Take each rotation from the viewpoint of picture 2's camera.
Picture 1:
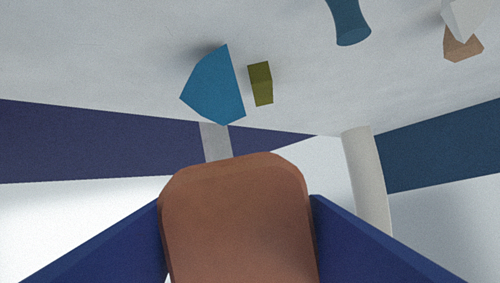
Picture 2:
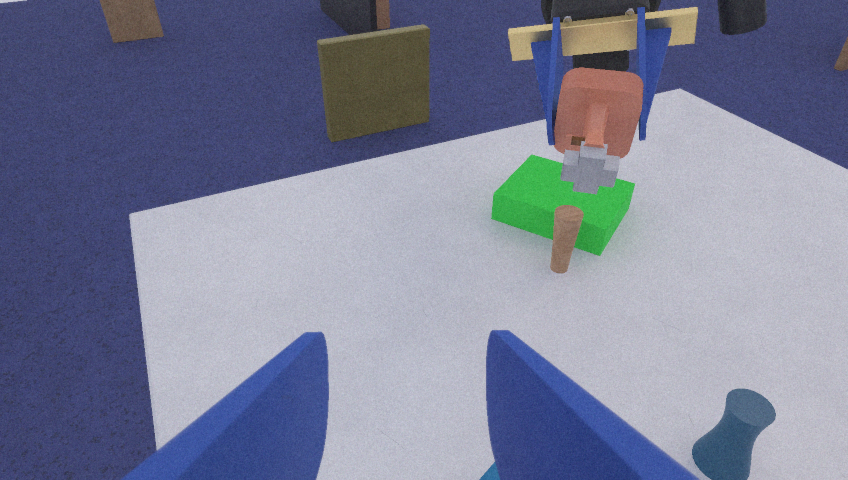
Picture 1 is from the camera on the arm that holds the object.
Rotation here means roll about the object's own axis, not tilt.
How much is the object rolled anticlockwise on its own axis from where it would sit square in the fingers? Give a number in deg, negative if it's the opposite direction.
-11
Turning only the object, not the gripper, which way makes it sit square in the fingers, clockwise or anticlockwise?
Anticlockwise
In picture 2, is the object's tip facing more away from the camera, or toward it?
Toward
